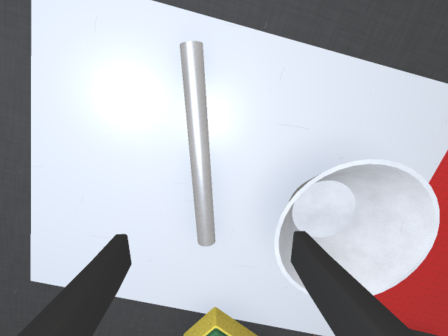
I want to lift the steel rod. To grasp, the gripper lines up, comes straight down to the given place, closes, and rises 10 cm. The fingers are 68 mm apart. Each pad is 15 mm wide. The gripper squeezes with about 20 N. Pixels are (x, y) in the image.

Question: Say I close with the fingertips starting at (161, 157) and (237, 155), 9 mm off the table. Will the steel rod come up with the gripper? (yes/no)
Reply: yes
